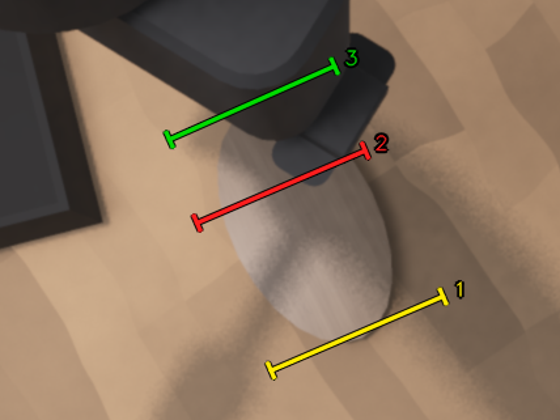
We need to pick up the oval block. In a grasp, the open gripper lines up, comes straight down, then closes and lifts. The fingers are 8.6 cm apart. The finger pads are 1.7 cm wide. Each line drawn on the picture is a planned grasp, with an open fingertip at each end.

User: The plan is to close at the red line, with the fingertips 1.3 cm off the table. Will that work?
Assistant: Yes
